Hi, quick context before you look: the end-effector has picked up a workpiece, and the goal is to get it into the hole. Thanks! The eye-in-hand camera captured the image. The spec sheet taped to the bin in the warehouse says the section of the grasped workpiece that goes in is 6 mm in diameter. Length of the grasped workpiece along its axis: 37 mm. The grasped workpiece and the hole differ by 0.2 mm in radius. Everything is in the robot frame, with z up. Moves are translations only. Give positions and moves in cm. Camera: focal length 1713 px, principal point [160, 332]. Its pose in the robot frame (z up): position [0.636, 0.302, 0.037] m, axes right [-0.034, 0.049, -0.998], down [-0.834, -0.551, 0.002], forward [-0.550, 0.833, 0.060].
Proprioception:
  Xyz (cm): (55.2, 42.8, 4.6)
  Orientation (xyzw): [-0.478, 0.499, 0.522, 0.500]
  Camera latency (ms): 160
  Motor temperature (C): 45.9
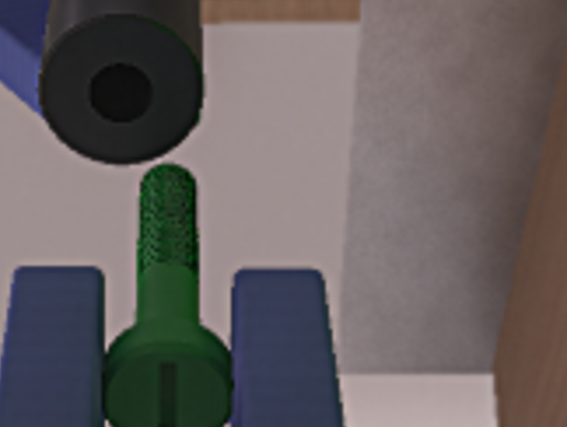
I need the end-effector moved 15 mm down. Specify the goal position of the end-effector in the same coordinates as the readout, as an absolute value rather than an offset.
(55.2, 42.8, 3.1)
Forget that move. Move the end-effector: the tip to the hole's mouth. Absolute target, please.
(56.2, 43.0, 5.0)
